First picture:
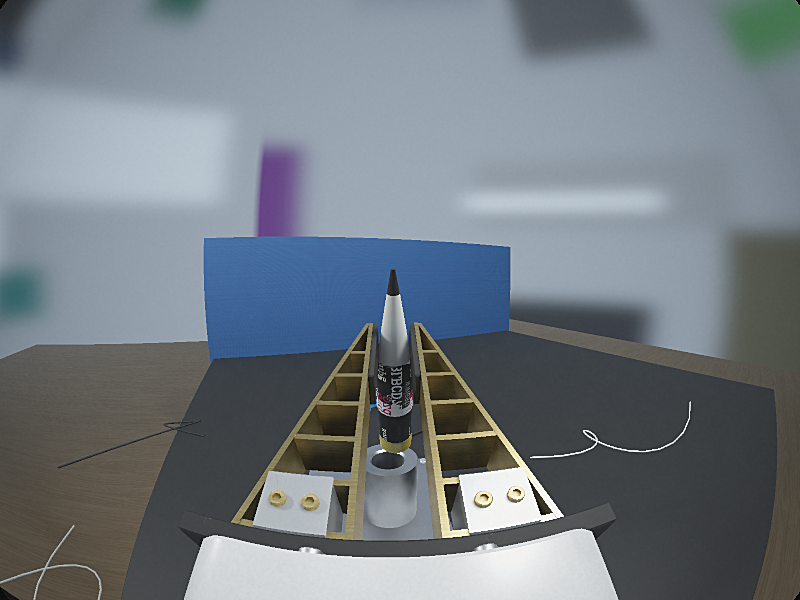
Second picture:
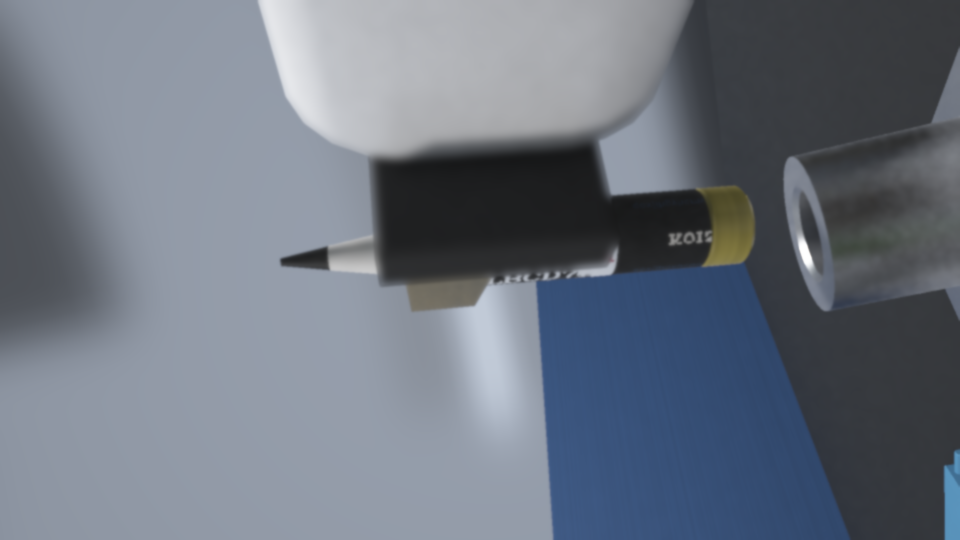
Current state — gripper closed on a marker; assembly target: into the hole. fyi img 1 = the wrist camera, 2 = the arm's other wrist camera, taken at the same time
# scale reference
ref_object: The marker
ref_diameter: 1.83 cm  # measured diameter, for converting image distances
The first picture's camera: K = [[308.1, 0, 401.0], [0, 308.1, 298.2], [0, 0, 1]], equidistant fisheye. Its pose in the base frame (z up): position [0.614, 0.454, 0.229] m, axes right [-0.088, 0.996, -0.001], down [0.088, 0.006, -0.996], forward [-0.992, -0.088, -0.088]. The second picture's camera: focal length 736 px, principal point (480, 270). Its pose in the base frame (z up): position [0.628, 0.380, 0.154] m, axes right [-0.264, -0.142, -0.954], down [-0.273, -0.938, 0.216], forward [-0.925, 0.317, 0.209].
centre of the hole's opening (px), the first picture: (387, 458)
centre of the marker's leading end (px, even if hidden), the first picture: (395, 442)
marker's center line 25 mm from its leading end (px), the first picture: (395, 413)
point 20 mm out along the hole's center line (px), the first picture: (387, 431)
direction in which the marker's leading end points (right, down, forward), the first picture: [0.00, 0.91, 0.41]
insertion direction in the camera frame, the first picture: [0.00, 1.00, 0.09]
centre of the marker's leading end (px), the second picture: (738, 224)
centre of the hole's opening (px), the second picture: (807, 234)
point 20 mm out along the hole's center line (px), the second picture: (719, 253)
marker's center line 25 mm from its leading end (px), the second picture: (635, 232)
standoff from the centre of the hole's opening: 14.4 mm
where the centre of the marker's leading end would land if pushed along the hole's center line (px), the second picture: (802, 210)
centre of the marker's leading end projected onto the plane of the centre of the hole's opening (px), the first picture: (395, 461)

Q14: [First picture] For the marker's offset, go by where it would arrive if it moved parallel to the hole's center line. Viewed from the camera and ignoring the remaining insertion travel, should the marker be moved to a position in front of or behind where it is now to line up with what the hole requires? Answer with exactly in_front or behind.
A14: behind

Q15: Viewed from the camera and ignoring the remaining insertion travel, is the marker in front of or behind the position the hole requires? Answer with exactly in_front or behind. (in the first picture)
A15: in_front

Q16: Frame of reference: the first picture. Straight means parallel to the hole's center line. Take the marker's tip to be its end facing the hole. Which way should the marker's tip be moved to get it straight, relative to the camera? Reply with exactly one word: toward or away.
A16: toward

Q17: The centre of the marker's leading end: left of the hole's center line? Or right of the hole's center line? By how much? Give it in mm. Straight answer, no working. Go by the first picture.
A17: 4.7 mm right

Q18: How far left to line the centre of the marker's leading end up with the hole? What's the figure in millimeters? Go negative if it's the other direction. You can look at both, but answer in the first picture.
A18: 4.7

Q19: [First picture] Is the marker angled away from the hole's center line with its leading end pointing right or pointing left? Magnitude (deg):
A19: 1° right

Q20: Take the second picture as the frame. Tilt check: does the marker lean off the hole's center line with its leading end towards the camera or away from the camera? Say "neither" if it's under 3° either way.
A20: away

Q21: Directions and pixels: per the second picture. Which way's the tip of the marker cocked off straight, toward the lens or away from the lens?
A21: Away
